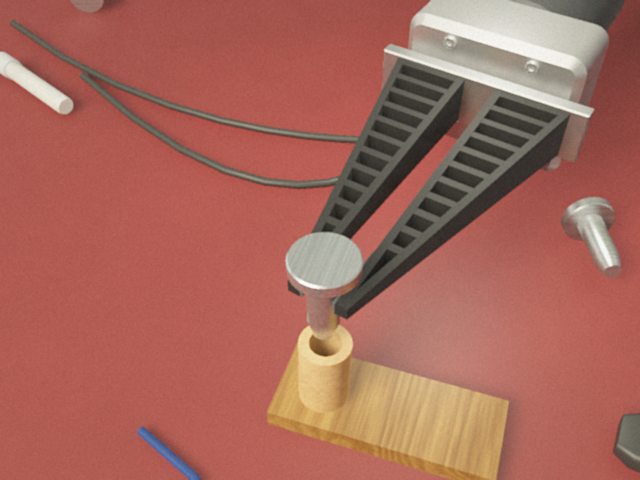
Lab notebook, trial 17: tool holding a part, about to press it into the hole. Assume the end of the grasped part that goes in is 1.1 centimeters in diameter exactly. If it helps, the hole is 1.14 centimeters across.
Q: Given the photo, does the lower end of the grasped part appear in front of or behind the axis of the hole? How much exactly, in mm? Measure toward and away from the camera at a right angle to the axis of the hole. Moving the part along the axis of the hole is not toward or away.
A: 0 mm
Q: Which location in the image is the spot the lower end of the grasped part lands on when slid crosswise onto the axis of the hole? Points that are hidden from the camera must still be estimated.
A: [325, 331]
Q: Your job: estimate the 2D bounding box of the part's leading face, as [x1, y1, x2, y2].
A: [312, 321, 335, 339]
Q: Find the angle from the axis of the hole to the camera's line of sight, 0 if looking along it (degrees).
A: 37
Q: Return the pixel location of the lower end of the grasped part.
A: [323, 330]
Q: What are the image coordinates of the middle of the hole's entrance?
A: [325, 343]
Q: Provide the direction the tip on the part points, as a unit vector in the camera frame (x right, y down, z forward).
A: [0.00, 0.70, 0.71]
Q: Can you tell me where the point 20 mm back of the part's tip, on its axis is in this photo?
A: [324, 290]
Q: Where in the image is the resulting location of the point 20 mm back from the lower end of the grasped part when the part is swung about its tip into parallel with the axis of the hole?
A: [324, 290]
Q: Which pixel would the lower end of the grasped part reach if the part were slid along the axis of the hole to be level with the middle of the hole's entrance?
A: [323, 342]
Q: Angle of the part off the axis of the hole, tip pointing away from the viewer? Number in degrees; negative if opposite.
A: +1
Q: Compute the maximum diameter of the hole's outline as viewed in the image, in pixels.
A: 34
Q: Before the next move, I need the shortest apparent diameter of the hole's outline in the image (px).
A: 27
